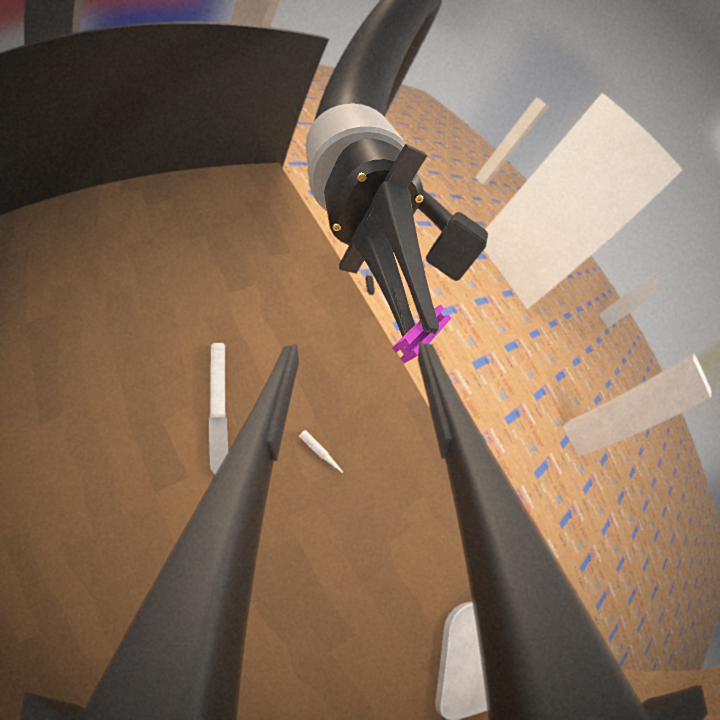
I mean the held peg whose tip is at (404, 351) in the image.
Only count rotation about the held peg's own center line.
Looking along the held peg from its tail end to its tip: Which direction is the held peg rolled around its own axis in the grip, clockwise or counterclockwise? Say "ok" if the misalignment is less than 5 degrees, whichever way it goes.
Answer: Counterclockwise
